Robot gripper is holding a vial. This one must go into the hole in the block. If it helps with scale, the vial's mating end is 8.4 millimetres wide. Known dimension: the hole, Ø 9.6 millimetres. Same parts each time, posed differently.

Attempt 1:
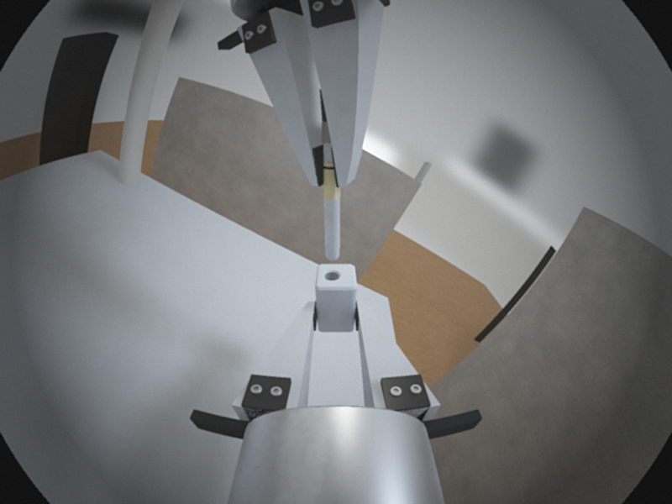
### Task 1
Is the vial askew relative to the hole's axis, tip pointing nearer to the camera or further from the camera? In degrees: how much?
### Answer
0 degrees
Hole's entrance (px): (331,275)
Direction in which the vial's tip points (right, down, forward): [0.00, 0.87, 0.50]

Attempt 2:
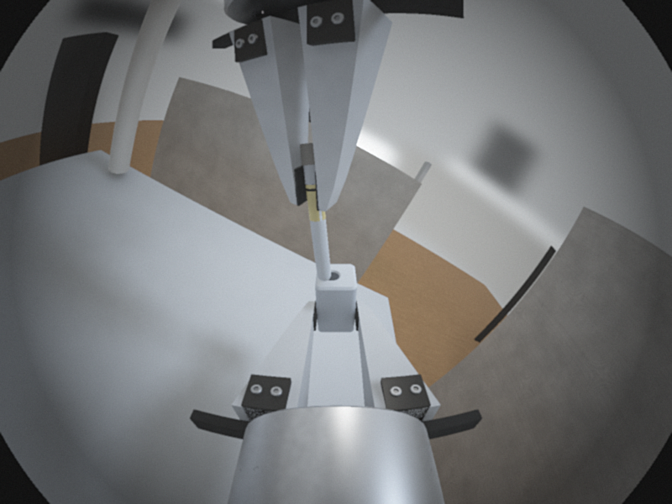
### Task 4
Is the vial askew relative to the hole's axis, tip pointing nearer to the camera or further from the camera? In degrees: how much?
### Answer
3 degrees nearer
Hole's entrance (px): (331,275)
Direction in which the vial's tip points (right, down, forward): [0.08, 0.89, 0.46]

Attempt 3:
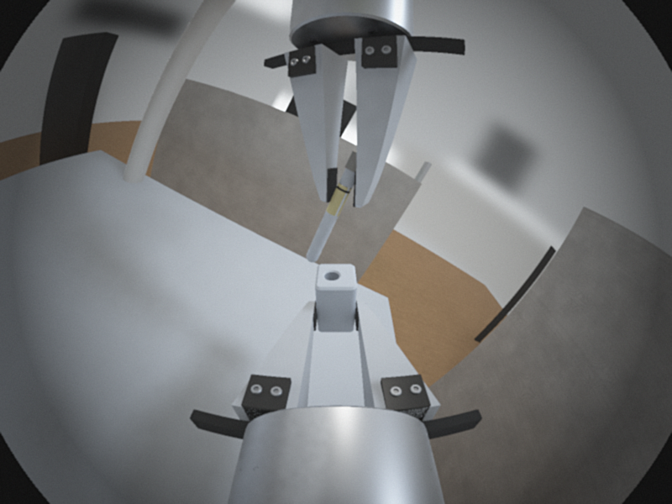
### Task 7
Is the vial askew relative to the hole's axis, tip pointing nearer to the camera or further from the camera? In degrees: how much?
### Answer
3 degrees further
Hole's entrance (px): (331,275)
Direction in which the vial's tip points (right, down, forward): [-0.40, 0.78, 0.47]

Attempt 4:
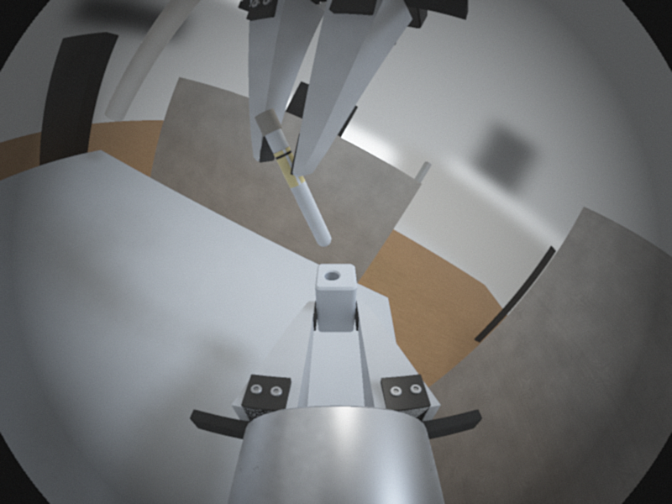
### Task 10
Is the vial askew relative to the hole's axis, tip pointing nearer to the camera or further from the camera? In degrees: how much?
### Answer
2 degrees further
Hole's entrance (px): (331,275)
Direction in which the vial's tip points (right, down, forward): [0.36, 0.78, 0.51]

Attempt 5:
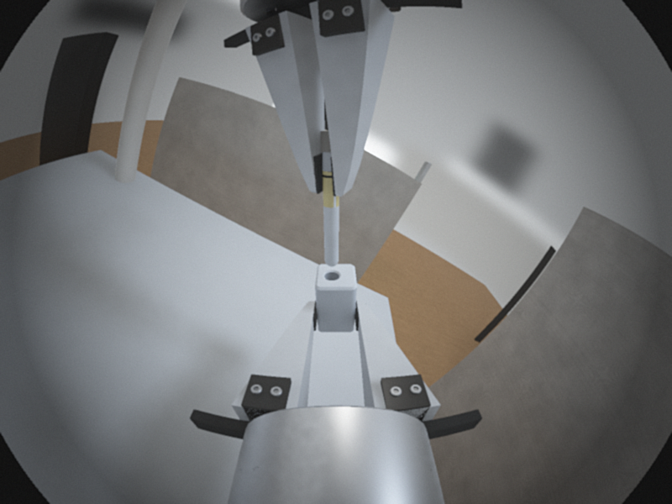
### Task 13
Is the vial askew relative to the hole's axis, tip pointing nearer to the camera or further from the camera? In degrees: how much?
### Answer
0 degrees
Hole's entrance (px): (331,275)
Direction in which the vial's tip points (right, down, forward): [0.00, 0.87, 0.50]

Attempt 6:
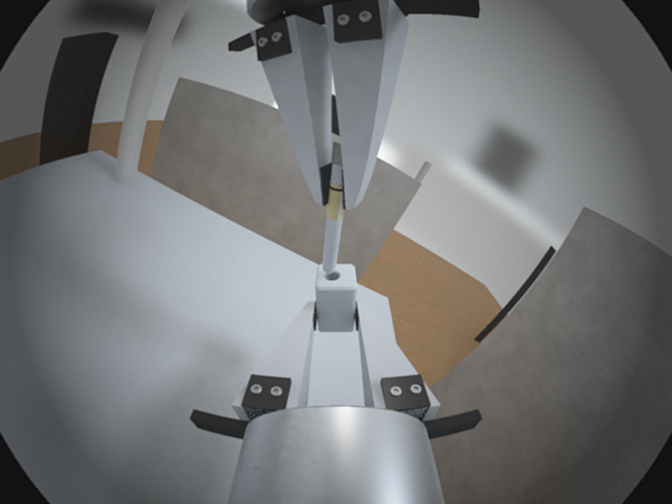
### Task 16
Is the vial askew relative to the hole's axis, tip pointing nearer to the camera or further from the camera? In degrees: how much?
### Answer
5 degrees further
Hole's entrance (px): (331,275)
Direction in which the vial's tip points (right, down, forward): [-0.11, 0.81, 0.57]

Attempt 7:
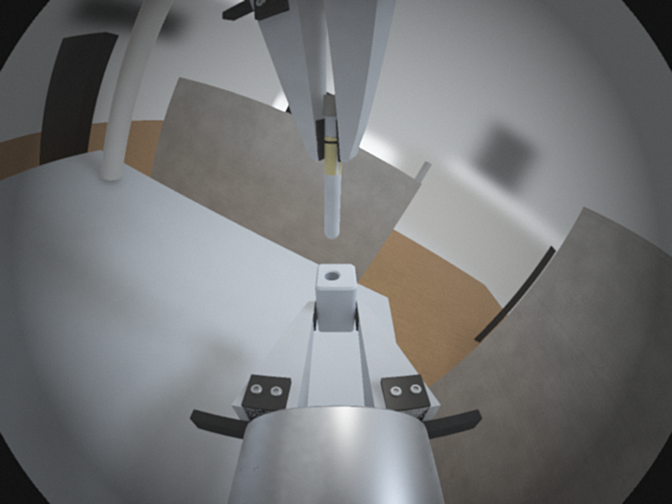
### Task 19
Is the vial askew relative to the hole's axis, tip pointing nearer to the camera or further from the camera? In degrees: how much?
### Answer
5 degrees further
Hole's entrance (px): (331,275)
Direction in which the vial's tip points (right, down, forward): [-0.02, 0.82, 0.58]

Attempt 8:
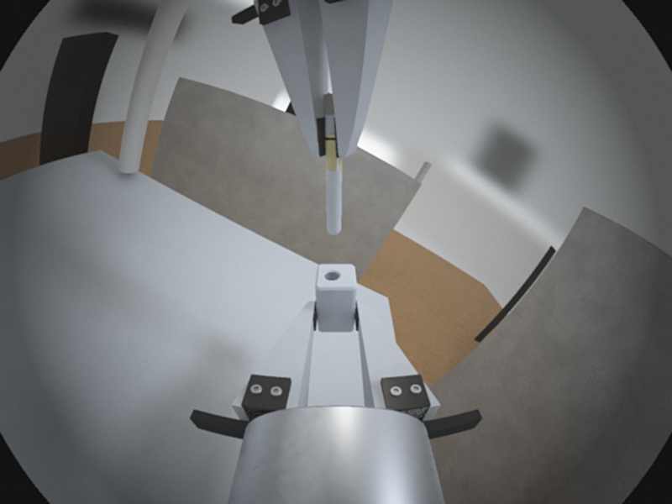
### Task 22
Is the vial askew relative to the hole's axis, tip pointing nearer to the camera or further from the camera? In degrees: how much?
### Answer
1 degree further
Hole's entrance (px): (331,275)
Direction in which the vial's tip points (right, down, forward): [0.00, 0.85, 0.52]
